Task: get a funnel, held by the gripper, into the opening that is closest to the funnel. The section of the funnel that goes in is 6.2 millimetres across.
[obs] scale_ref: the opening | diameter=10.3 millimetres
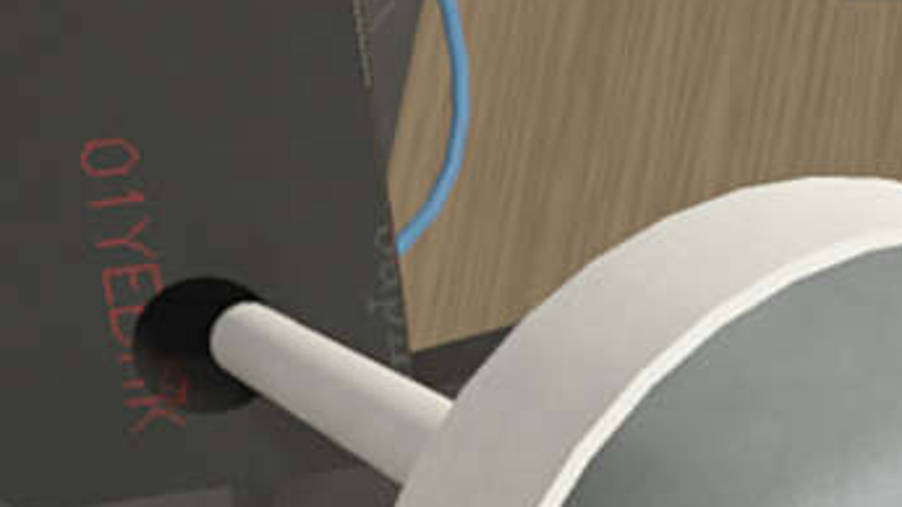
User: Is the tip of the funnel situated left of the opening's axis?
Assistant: No

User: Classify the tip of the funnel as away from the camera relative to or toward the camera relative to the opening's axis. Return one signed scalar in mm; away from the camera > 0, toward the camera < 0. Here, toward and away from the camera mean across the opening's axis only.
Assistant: -2

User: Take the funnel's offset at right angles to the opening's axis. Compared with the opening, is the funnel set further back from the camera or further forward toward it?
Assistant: Further forward

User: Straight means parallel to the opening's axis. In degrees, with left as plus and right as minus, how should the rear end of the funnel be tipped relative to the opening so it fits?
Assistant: +23.2°

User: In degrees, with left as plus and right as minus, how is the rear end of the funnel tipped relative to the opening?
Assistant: -23.2°

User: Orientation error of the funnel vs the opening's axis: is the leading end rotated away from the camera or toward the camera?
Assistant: Away

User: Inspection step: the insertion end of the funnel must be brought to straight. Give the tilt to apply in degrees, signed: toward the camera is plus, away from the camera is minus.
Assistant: 6.5°
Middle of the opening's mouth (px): (207, 346)
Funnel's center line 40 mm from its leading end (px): (523, 498)
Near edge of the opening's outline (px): (213, 276)
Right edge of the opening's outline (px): (281, 352)
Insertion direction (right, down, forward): [-0.21, -0.31, 0.93]
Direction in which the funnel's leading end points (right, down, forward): [-0.59, -0.22, 0.78]
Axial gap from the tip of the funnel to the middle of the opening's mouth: 5 mm
